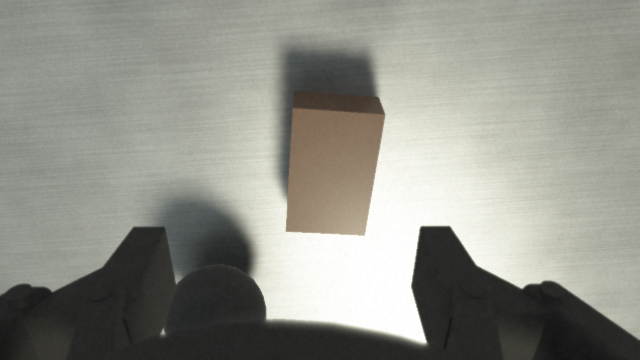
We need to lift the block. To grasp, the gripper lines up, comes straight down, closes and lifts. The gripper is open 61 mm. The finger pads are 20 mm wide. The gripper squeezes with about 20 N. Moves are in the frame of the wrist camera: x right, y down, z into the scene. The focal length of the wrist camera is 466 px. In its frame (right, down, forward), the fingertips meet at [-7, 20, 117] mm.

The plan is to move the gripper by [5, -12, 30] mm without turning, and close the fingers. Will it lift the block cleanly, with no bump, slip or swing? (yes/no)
no

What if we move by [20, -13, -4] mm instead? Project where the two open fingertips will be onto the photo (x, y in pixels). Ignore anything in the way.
[249, 209] and [500, 209]

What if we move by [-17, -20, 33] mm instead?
[152, 180] and [342, 180]

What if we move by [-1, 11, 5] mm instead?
[174, 296] and [408, 295]

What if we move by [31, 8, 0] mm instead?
[295, 293] and [536, 291]

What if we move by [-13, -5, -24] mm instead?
[68, 253] and [376, 252]

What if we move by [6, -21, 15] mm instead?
[210, 175] and [425, 175]
